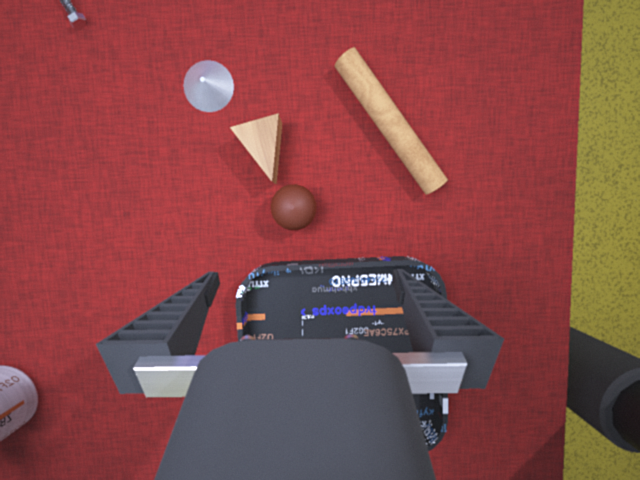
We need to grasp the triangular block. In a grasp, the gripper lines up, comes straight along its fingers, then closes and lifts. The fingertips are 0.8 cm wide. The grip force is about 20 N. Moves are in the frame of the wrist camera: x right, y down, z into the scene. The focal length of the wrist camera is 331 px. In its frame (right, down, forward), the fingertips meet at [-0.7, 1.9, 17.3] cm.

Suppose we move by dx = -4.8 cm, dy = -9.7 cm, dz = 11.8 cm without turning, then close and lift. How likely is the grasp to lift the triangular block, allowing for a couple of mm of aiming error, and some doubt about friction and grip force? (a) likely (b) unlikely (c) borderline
c

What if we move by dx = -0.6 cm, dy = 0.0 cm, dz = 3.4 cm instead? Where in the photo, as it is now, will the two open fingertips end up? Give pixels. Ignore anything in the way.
[226, 271] and [370, 269]

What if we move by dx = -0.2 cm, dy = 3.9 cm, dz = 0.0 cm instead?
[214, 352] and [387, 349]

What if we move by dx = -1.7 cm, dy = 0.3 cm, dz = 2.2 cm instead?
[201, 279] and [355, 277]

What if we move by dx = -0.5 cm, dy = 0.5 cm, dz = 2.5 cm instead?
[224, 281] and [375, 279]
